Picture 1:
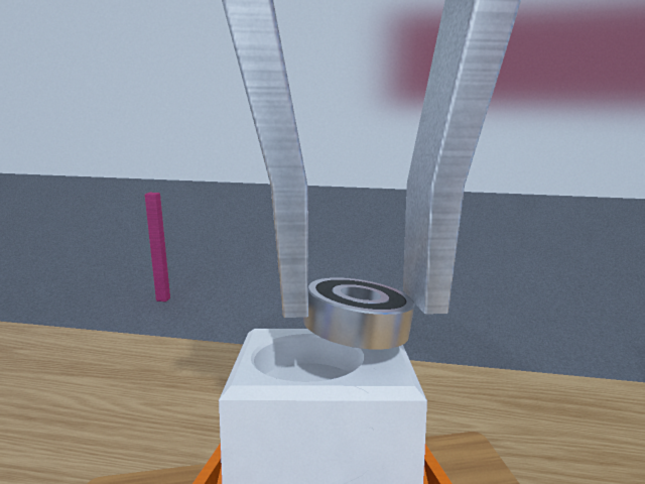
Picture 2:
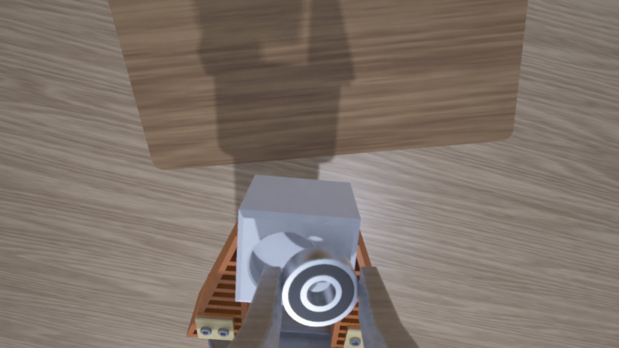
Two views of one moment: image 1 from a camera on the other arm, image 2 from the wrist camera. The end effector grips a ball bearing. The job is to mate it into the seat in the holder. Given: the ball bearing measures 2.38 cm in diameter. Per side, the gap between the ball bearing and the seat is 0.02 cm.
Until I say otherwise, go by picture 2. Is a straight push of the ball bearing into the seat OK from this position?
No. Swing the ball bearing's rear end 8° left, pivoting on its leading end. Move the ball bearing 10.7 mm left. Then guide it straight in.
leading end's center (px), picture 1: (355, 326)
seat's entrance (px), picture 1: (307, 354)
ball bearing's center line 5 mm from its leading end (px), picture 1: (359, 304)
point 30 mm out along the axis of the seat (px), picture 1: (307, 223)
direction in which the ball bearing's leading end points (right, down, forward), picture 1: [-0.14, 0.97, 0.19]
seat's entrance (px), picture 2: (285, 266)
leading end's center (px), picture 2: (317, 279)
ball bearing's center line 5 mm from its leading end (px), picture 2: (319, 288)
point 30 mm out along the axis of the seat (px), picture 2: (277, 324)
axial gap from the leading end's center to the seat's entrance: 6.9 mm
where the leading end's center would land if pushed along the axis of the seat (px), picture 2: (317, 268)
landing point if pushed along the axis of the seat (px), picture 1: (355, 354)
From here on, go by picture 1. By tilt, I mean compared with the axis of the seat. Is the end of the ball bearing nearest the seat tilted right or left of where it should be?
left
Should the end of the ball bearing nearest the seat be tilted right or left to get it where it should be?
right
